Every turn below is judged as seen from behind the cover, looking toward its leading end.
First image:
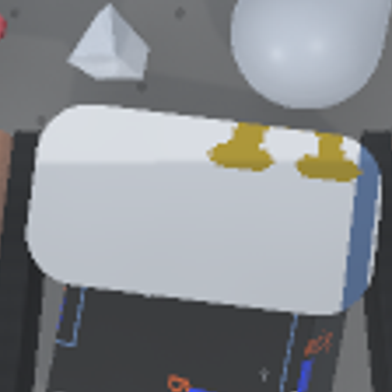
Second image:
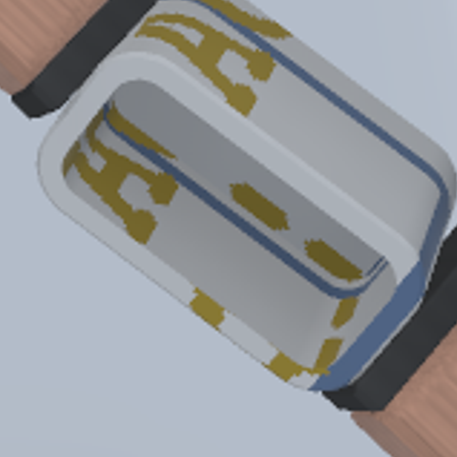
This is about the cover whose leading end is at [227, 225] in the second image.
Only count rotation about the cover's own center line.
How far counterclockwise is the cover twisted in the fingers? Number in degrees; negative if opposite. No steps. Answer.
-7
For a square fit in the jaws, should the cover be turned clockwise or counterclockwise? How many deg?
Counterclockwise, 7 deg
